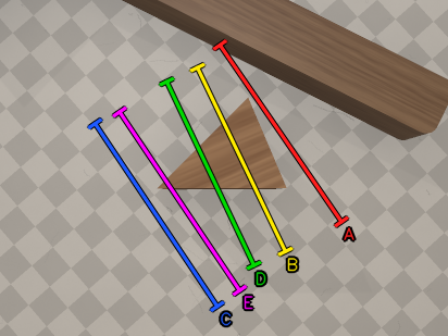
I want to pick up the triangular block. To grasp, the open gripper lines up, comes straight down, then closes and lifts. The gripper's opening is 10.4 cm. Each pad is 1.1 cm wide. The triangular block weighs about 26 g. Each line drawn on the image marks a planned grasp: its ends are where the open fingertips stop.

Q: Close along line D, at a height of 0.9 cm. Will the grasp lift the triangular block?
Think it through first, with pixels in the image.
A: Open fingertips: (166, 81) and (253, 265)
Way in: clear.
The fingers overlap it by 3.0 cm from their tips.
Width at the pads: 2.3 cm
Once gripped, the pads press on it about 20° from head-on.
Weight: about 26 g
Center of mass: (229, 161), 1.1 cm horizontally from the middle of where it's gripped
The pads can hold that.
Answer: Yes.
